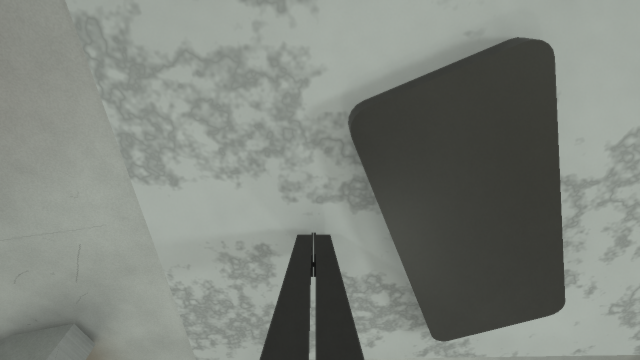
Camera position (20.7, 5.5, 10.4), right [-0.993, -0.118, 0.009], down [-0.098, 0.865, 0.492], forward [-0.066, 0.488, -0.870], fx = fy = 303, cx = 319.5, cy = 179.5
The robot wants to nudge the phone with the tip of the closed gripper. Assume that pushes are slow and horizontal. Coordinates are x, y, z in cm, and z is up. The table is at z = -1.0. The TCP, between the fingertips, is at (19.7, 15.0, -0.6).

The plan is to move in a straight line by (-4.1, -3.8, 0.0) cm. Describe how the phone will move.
It slides, and turns clockwise by about 20° (seen from above).

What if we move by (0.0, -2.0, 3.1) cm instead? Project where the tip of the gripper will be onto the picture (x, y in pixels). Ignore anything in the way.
(320, 258)

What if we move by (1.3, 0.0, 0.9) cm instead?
(285, 255)

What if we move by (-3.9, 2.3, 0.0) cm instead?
(384, 283)
